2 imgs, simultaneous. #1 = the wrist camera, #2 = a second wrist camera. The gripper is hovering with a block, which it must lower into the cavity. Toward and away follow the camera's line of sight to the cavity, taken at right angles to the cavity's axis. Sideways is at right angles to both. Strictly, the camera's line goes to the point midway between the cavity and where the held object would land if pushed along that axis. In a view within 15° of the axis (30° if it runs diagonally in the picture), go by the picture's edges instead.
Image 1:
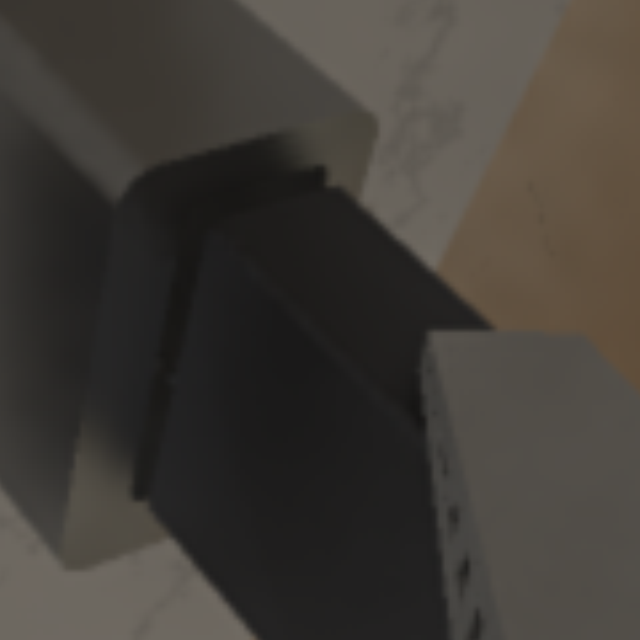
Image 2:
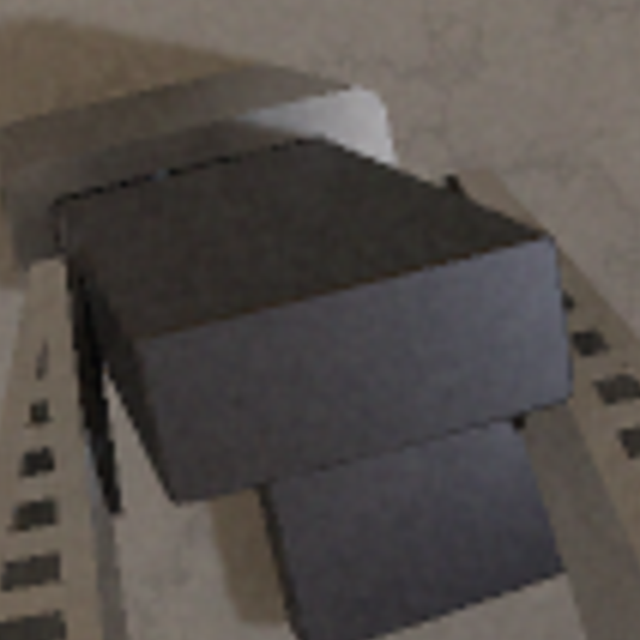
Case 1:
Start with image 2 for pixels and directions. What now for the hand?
It's lined up and straight, so slide it straight in.
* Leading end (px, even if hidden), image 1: (237, 356)
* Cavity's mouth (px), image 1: (223, 344)
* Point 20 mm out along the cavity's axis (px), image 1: (334, 459)
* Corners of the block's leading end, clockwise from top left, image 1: (210, 222), (338, 184), (259, 467), (147, 507)
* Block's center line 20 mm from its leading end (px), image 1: (348, 474)
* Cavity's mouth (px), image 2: (203, 226)
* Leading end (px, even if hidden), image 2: (205, 227)
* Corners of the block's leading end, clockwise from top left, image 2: (56, 206), (328, 140), (349, 247), (81, 314)
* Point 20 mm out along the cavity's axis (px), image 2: (230, 252)
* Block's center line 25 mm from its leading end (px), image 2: (243, 260)
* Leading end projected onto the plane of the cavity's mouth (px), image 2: (203, 224)
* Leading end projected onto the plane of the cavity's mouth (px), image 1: (225, 344)
